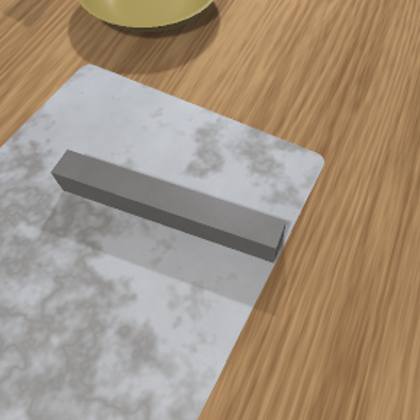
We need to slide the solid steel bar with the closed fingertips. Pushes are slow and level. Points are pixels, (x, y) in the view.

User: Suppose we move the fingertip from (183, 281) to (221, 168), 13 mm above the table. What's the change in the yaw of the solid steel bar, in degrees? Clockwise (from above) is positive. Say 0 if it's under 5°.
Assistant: -39
